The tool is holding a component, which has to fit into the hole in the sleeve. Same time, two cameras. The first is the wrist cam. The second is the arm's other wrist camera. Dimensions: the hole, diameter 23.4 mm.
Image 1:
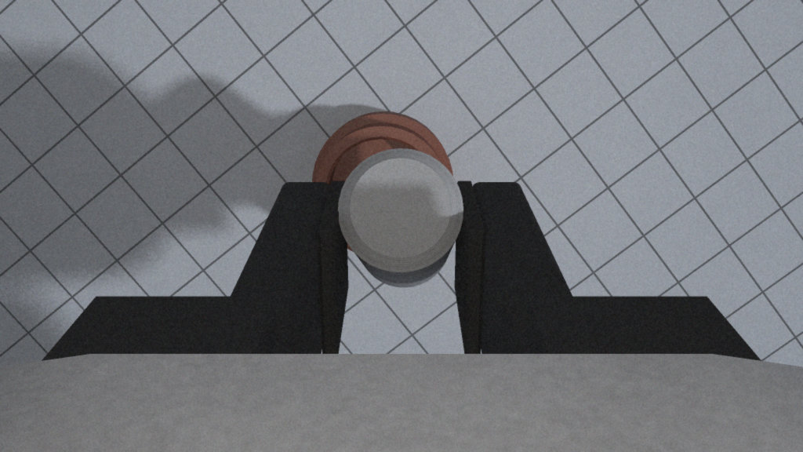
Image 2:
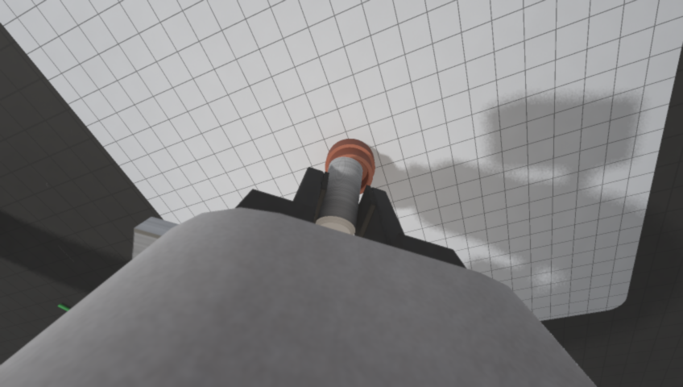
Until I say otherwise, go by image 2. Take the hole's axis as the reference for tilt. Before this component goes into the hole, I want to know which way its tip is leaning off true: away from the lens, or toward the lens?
Toward the lens
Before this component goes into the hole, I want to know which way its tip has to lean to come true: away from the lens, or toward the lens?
Away from the lens
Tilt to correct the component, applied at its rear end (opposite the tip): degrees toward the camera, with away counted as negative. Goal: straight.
19°
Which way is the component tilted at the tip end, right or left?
Right
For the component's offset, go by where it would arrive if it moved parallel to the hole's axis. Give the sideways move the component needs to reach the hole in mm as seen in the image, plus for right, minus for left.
+2.4 mm
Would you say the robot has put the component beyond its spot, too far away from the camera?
No
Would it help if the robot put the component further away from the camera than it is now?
Yes
